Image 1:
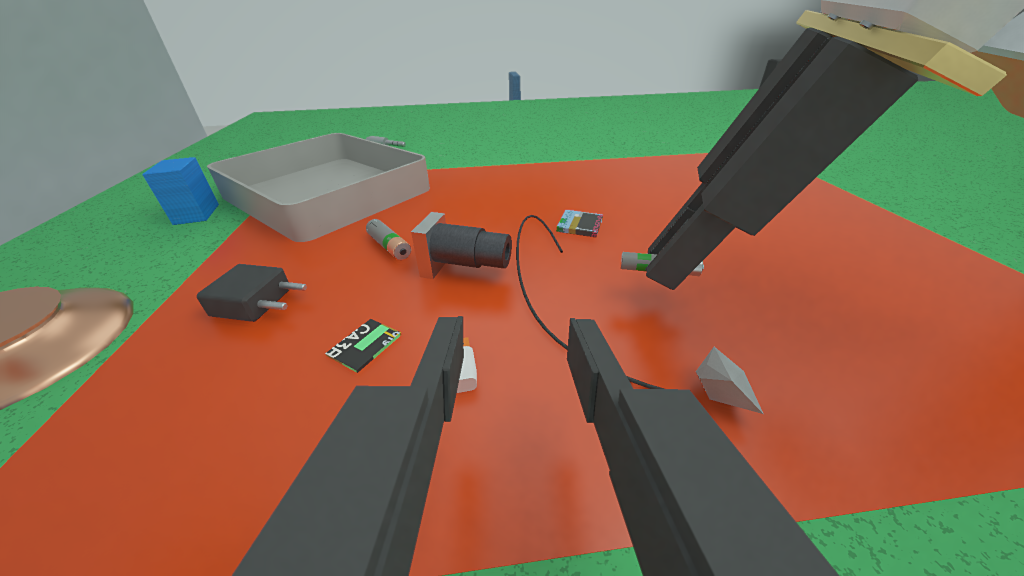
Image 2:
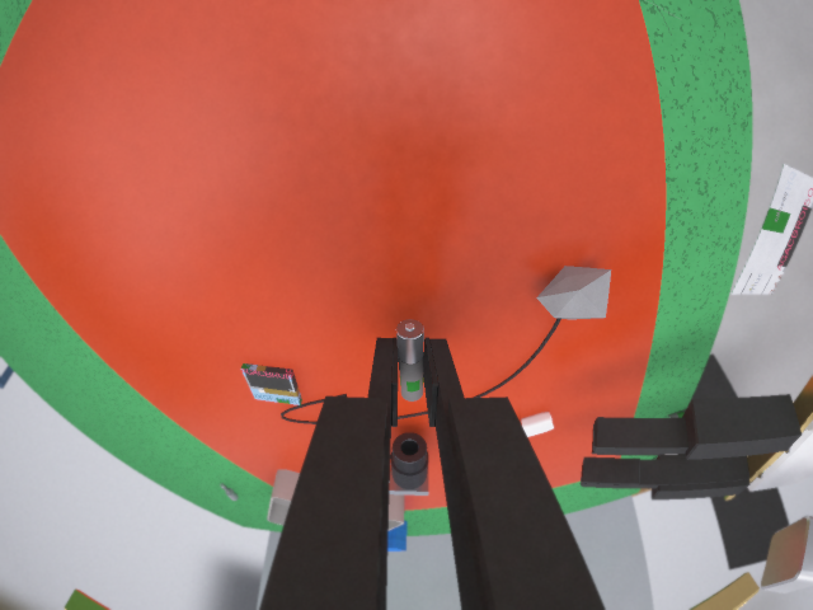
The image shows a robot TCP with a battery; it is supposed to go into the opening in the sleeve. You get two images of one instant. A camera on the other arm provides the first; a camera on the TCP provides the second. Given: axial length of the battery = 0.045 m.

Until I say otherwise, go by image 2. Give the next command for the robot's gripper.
Move the battery 1 mm left and 5 mm away from the camera. Then slide it straight in.
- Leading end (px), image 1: [621, 260]
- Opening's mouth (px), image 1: [507, 251]
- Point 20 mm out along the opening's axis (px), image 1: [537, 255]
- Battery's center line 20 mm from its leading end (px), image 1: [656, 263]
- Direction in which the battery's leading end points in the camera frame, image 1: [-0.97, -0.10, 0.23]
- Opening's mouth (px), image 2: [409, 447]
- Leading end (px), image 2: [412, 392]
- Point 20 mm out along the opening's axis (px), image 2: [409, 433]
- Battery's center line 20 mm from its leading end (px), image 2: [411, 367]
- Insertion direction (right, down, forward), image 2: [0.01, 0.76, 0.65]
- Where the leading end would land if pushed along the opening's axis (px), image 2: [411, 454]
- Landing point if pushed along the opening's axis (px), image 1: [506, 245]
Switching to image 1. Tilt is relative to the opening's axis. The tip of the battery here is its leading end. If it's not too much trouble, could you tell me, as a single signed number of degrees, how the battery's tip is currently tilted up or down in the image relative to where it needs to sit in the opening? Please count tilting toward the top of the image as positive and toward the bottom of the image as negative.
-2°
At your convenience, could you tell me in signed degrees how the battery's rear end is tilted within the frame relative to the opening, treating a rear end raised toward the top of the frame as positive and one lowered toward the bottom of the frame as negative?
+2°
